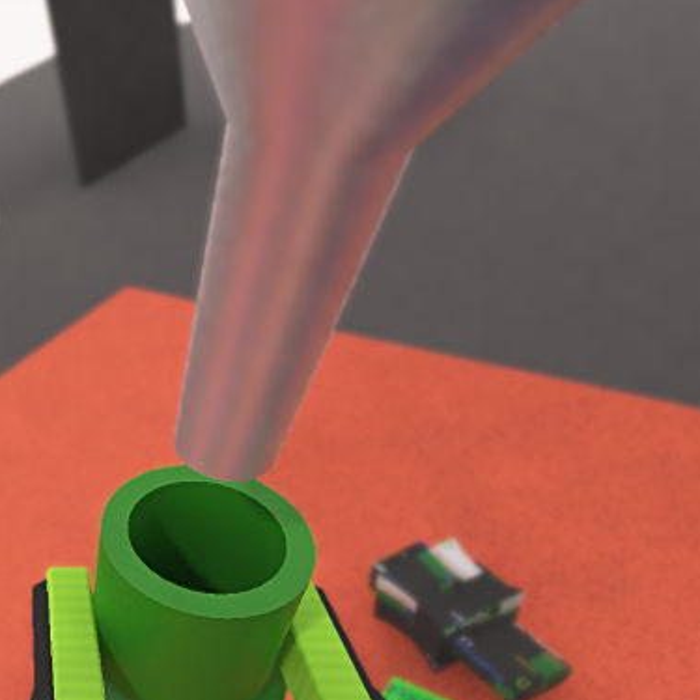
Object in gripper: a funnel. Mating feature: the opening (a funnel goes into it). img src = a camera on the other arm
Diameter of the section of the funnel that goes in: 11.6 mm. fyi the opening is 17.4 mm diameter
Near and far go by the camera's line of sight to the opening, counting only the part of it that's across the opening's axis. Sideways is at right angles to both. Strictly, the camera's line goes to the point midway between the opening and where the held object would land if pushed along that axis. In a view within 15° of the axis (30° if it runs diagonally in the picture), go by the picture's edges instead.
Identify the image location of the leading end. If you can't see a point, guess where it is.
(224, 446)

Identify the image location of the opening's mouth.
(205, 533)

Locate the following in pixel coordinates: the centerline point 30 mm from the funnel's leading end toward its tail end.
(335, 76)

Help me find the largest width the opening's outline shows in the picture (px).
161 px

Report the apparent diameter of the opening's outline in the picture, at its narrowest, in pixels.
109 px

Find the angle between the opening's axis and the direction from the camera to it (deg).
45°

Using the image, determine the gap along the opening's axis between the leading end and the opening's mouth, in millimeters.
16.0 mm

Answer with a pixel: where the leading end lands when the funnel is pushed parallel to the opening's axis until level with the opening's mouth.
(195, 561)

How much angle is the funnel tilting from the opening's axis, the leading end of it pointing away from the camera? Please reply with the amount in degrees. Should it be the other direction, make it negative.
2

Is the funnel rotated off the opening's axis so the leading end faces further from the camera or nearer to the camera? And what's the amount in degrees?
further, 2°

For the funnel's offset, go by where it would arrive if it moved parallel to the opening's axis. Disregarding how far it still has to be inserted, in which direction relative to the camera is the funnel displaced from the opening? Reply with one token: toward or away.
toward

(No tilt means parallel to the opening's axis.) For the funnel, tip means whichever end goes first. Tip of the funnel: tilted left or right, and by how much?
Left by 2°
